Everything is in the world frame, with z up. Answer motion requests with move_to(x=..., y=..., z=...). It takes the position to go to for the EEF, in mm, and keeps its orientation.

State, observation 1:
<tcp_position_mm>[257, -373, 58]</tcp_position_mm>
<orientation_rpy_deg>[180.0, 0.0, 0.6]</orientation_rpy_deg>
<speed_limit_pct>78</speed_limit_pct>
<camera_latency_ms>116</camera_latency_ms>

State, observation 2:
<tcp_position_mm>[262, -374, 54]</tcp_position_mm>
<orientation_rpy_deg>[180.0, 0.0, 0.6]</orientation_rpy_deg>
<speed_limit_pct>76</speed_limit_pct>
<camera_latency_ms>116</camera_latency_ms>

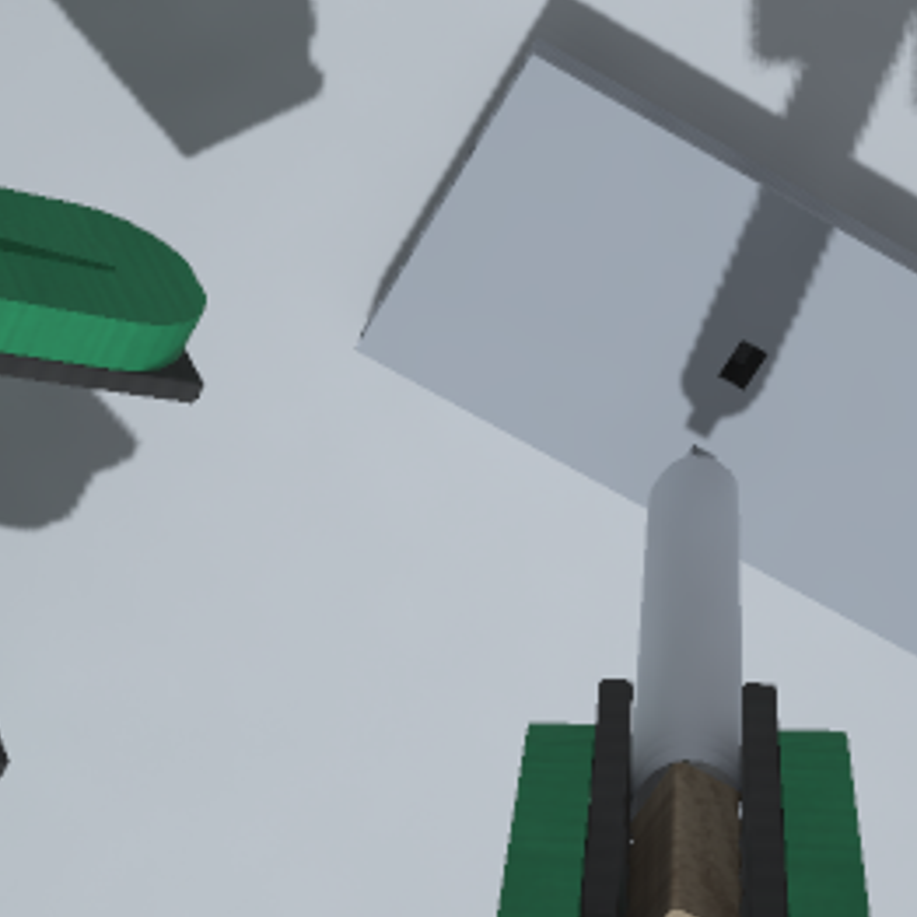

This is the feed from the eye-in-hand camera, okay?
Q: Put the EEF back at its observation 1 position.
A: move_to(x=257, y=-373, z=58)
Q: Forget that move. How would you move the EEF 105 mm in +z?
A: move_to(x=262, y=-374, z=159)
